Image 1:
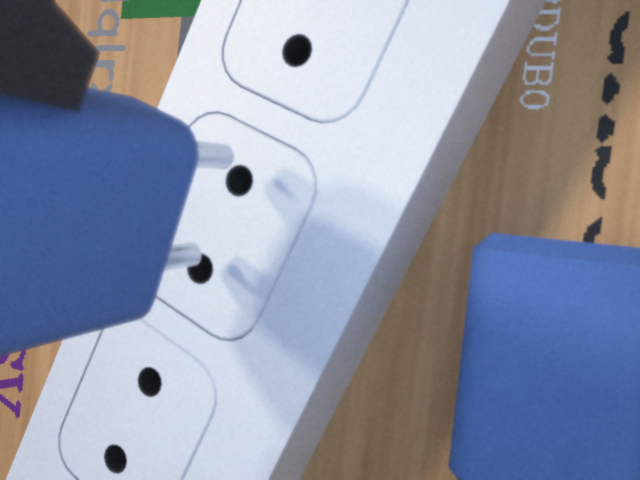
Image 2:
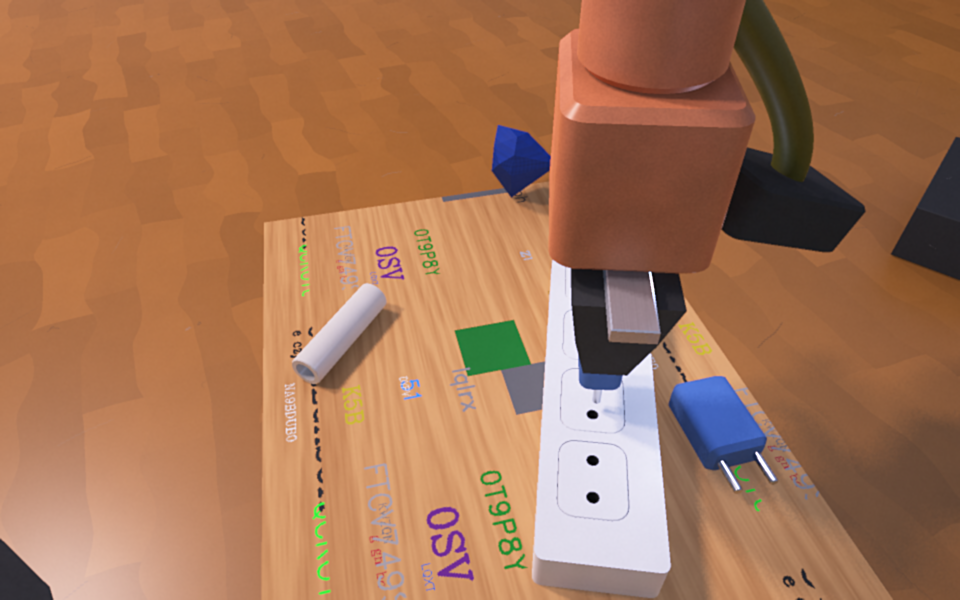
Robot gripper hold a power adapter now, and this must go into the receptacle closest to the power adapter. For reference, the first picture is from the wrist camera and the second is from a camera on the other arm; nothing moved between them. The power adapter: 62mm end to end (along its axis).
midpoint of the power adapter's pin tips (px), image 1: x=209, y=206
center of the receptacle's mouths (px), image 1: x=219, y=225
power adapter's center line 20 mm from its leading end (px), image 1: x=124, y=209
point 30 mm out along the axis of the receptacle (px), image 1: x=105, y=218
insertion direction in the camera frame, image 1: [0.39, 0.01, 0.92]
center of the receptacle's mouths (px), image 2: x=592, y=399
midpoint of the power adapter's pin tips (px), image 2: x=595, y=384
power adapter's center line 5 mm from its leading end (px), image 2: x=596, y=378
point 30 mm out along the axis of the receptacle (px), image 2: x=599, y=360
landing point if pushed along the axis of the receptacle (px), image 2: x=594, y=393
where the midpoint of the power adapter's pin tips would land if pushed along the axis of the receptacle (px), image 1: x=230, y=208

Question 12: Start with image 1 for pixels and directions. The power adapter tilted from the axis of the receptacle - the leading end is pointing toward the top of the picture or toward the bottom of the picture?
up

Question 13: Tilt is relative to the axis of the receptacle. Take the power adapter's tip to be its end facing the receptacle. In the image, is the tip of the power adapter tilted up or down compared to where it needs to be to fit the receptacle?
up

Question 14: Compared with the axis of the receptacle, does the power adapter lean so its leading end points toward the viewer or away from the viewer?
toward

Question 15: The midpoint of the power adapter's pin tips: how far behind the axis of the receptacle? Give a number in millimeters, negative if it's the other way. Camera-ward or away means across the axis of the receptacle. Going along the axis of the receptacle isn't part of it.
-2.3

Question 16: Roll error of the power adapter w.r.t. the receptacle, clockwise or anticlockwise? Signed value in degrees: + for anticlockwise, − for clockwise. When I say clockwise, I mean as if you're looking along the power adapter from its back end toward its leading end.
2.1

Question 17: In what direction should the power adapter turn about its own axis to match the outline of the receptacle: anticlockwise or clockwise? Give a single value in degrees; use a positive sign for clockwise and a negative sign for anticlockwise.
2.1

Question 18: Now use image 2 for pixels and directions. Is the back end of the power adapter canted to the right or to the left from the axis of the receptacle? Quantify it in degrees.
left, 0.9 deg
